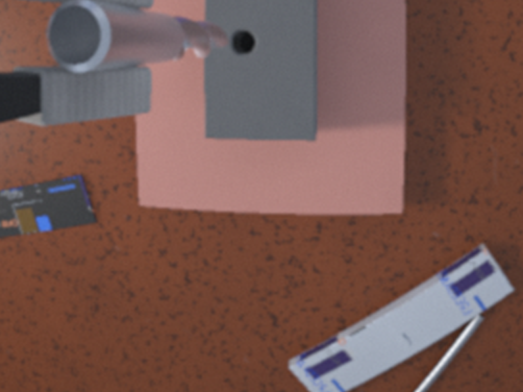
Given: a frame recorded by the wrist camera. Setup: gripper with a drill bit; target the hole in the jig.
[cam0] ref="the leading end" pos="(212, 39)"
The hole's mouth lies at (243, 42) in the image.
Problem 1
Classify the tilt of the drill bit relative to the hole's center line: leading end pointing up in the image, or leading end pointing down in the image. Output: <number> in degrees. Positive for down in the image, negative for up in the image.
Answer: 0

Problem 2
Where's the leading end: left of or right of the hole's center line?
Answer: Right

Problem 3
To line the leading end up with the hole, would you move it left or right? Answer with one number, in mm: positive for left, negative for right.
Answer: 3.4
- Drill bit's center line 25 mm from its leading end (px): (188, 38)
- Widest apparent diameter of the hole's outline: 24 px
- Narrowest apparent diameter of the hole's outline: 23 px

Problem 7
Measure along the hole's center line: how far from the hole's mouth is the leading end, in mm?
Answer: Unclear when looking along the axis: about 72 to 95 mm. A look from the side would settle it.
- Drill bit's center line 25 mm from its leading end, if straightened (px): (188, 38)
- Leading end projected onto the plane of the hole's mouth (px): (251, 40)
